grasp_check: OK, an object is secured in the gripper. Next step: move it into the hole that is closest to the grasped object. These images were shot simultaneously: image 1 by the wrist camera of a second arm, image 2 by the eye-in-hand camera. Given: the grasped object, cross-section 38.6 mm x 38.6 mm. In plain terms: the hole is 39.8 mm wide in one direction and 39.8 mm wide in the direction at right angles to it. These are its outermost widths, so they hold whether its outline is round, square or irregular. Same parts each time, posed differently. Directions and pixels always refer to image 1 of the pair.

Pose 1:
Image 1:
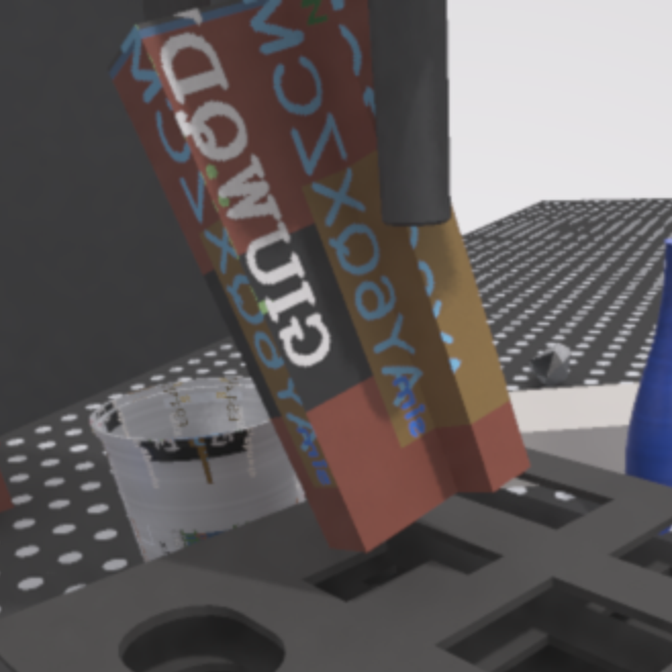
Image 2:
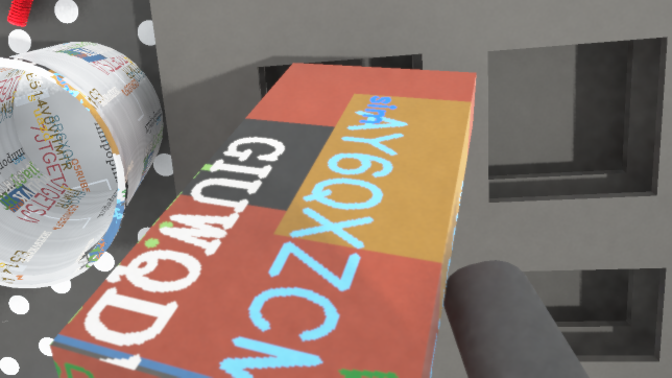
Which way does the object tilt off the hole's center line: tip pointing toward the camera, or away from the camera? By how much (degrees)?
toward, 6°

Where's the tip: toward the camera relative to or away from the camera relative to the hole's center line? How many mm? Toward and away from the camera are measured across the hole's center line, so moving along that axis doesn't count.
toward, 4.5 mm

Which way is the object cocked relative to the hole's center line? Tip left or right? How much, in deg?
right, 18°

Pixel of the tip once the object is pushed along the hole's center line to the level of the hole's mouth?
(415, 567)

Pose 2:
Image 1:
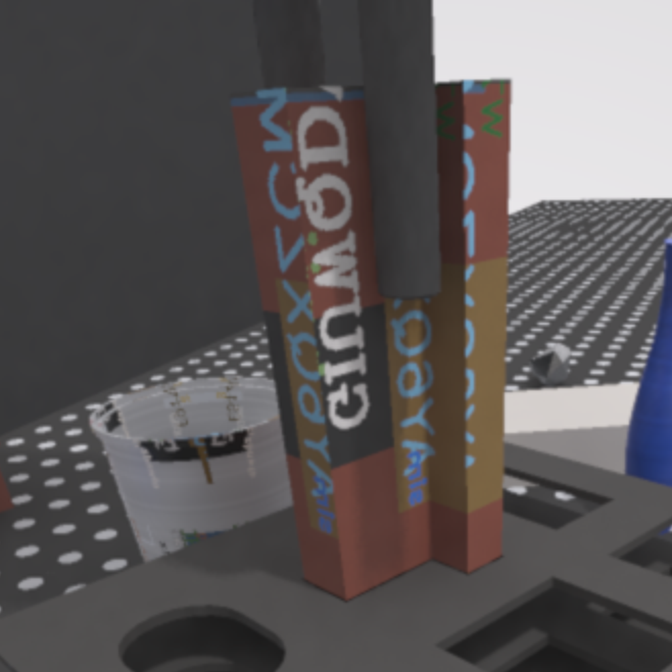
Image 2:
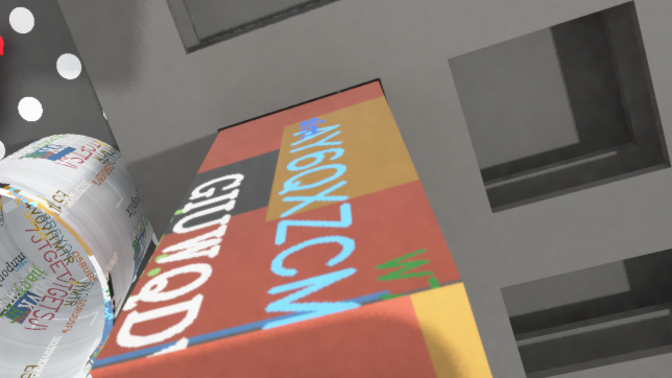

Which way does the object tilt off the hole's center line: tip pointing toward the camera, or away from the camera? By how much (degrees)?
0°

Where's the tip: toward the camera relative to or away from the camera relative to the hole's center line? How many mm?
0.0 mm

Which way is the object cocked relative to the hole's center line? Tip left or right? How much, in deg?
0°

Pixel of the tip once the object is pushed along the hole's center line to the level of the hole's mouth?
(387, 560)

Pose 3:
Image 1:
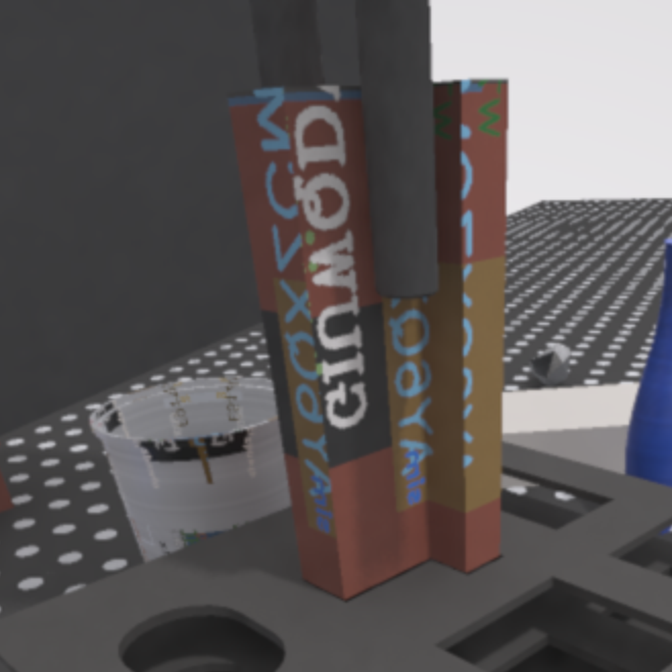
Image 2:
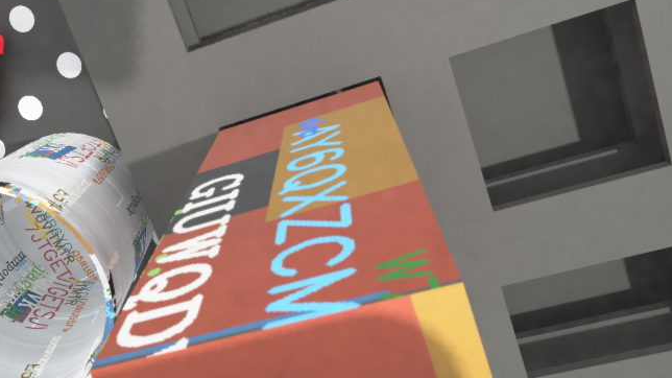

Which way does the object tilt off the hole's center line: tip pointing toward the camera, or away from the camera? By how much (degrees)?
0°

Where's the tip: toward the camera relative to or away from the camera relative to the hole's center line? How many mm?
away, 0.1 mm

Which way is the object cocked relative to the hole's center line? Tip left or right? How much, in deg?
0°

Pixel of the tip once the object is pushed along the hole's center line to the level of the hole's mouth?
(385, 560)

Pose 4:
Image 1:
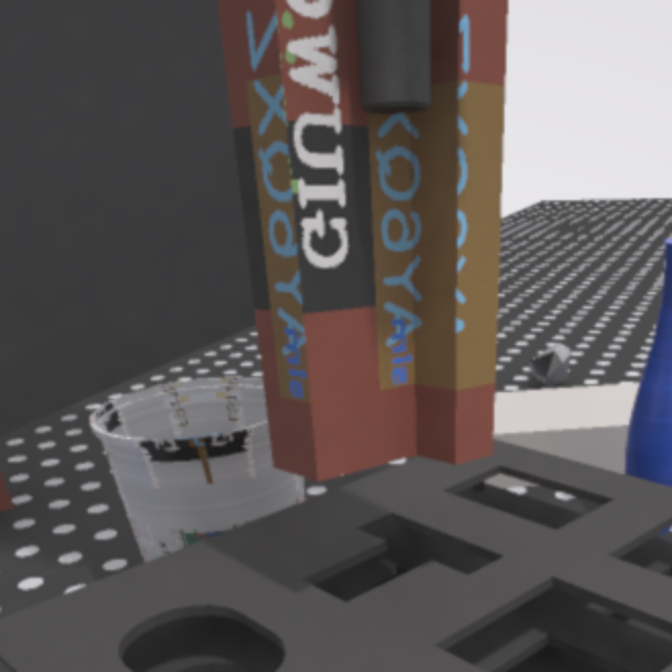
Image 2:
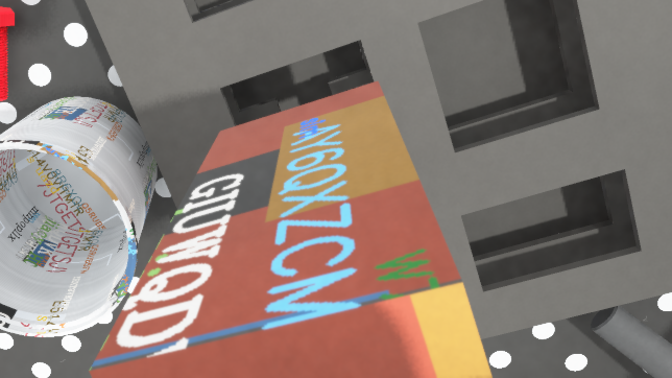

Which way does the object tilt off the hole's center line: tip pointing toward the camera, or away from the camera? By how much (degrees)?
toward, 5°

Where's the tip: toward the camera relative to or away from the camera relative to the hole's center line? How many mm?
toward, 2.3 mm

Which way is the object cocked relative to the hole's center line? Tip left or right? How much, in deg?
left, 2°

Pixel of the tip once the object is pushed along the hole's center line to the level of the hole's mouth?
(376, 565)
